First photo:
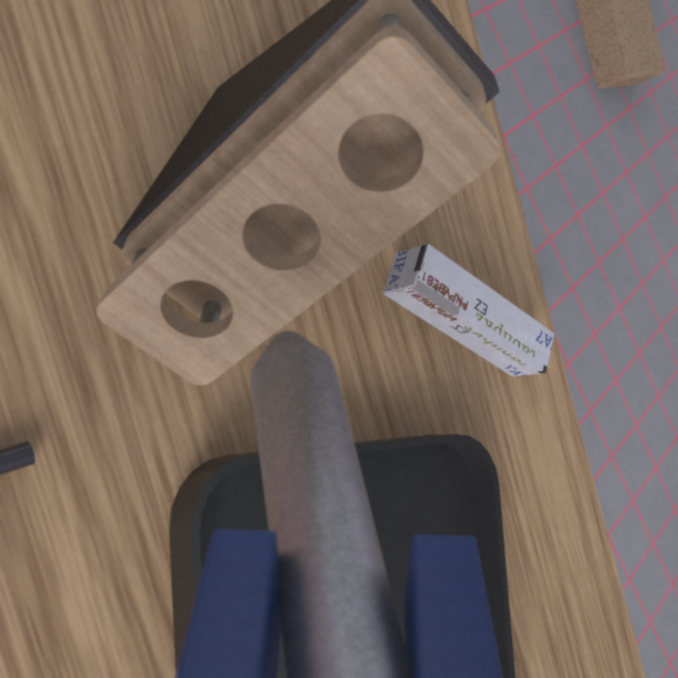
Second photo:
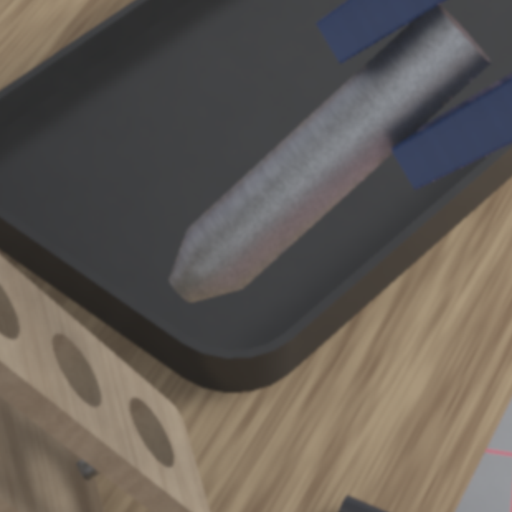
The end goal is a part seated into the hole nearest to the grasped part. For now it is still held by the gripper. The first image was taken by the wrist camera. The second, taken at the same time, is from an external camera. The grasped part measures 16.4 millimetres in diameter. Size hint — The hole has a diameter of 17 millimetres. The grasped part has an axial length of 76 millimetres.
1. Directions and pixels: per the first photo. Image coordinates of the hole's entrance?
(281, 238)
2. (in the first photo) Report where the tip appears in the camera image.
(286, 343)
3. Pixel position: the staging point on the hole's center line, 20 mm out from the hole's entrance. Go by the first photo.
(272, 293)
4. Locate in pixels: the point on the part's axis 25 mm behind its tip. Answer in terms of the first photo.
(303, 434)
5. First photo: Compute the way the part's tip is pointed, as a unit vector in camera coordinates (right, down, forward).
[-0.17, -0.63, 0.75]
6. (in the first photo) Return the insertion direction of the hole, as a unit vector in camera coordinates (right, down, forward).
[0.03, -0.64, 0.77]
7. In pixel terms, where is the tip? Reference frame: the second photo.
(180, 290)
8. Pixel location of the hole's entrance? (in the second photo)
(77, 370)
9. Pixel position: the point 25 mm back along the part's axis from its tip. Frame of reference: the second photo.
(270, 208)
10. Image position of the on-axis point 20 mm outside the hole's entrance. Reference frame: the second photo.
(160, 321)
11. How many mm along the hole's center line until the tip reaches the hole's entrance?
24.5 mm
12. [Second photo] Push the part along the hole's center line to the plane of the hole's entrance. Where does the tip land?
(81, 349)
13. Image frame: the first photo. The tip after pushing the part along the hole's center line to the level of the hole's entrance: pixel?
(295, 272)
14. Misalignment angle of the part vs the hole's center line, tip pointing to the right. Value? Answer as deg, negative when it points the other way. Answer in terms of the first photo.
-11
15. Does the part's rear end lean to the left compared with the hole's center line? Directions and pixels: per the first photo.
no
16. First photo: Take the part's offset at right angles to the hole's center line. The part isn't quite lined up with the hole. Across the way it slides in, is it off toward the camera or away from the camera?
away
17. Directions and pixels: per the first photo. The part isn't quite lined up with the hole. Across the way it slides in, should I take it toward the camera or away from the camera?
toward
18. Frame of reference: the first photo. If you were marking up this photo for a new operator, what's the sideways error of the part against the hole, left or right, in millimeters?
Right, 4.2 mm
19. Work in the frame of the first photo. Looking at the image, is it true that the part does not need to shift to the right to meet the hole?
Yes
